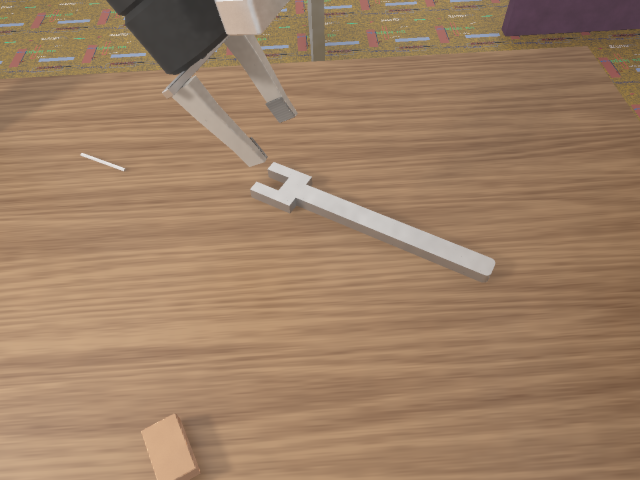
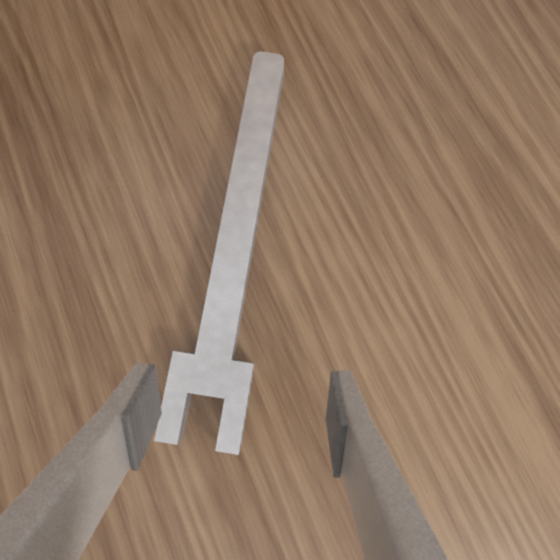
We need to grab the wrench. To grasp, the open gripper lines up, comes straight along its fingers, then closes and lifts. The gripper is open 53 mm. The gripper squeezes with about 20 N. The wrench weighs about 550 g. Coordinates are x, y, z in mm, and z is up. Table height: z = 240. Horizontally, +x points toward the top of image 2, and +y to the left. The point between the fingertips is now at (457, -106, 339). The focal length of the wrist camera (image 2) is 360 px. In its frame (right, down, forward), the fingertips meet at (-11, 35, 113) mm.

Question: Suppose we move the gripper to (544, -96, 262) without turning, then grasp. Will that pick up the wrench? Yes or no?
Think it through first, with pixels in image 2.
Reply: Open fingertips: (194, 216) and (286, 220)
Their height above the table: 22 mm
Way in: clear.
Between the pads: nothing. They close 5 mm short of it.
Answer: No

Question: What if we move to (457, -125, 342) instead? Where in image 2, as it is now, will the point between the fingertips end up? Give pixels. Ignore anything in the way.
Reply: (303, 393)

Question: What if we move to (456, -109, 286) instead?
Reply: (260, 380)
